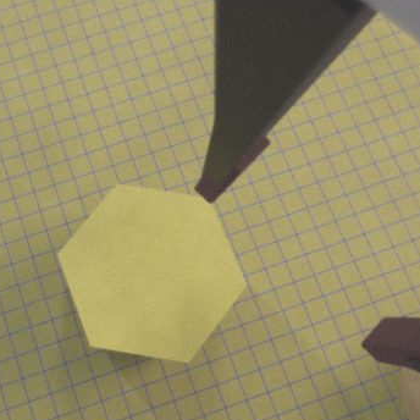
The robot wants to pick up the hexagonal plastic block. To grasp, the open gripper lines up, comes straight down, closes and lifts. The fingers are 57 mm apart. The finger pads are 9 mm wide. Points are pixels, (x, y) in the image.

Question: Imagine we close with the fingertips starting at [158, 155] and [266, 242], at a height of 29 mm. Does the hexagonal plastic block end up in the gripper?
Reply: No
